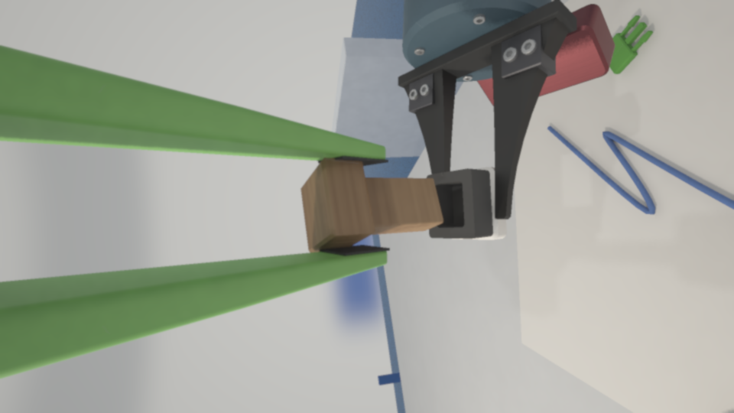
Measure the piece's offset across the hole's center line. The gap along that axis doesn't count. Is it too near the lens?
Yes
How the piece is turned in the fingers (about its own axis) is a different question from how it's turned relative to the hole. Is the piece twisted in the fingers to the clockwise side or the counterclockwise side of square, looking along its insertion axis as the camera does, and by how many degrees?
the counterclockwise side, 18 degrees
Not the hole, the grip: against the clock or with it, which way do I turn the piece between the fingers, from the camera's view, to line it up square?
with
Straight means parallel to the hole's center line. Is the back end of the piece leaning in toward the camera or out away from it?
away
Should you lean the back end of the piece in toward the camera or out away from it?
toward
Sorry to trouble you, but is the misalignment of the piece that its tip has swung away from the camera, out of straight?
No
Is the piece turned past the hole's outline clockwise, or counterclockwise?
counterclockwise
